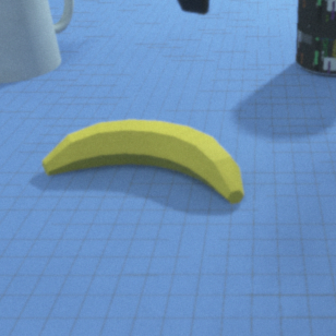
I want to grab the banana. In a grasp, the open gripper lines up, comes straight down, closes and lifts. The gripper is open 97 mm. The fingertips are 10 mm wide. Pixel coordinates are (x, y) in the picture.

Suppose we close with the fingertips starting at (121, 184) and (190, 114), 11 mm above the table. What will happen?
It's held firmly, and lifts cleanly.
